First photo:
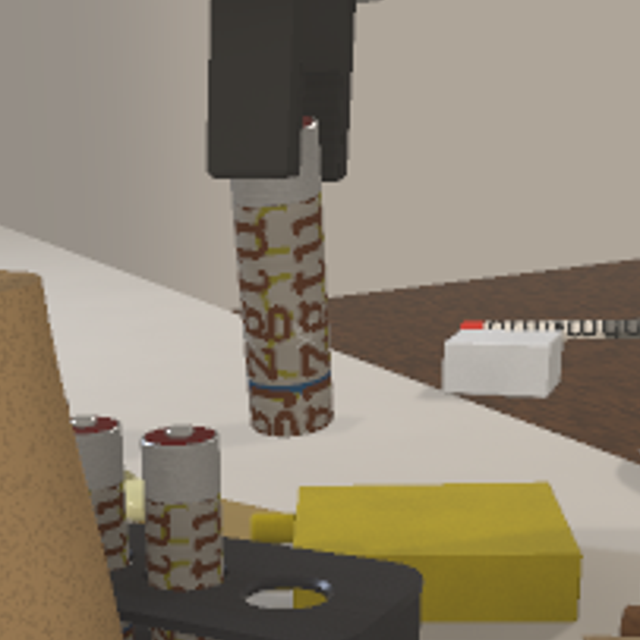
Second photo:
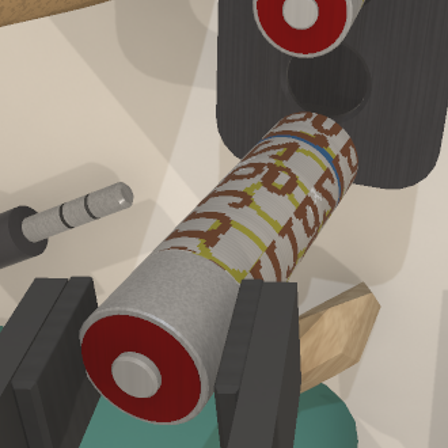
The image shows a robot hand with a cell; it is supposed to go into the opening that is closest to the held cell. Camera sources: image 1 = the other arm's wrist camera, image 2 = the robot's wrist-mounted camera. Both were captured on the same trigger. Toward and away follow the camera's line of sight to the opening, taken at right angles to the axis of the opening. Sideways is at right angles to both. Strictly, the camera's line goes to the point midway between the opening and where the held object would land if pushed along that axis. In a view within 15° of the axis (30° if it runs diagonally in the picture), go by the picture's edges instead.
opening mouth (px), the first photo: (286, 591)
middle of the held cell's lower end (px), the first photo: (292, 422)
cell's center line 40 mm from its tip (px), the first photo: (276, 189)
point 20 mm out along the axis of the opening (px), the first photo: (285, 485)
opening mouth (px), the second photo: (325, 82)
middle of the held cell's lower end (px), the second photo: (312, 155)
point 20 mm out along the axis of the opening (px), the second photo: (302, 126)
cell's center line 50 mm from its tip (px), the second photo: (139, 370)
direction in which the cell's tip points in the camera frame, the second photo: [0.30, -0.45, 0.84]
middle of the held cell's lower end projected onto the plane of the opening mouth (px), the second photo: (346, 82)
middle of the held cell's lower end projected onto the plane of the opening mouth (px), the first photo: (293, 584)
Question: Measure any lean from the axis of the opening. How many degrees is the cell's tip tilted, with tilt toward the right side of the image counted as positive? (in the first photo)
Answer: 3°
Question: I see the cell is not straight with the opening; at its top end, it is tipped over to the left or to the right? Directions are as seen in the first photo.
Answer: It is tipped to the left.
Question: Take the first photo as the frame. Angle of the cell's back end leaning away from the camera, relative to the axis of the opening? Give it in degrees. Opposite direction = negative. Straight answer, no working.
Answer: -7
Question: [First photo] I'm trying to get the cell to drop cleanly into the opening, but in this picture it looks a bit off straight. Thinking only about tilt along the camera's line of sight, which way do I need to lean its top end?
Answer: Away from the camera
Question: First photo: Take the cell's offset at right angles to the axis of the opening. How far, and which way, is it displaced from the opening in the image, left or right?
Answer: 1.3 mm right
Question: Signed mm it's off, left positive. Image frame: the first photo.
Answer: -1.3 mm
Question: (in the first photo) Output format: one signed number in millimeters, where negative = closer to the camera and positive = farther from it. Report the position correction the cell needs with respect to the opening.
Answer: -3.7
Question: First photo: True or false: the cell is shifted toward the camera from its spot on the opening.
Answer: False
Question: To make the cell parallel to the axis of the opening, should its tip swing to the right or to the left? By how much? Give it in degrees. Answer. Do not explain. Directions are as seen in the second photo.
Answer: left, 7°
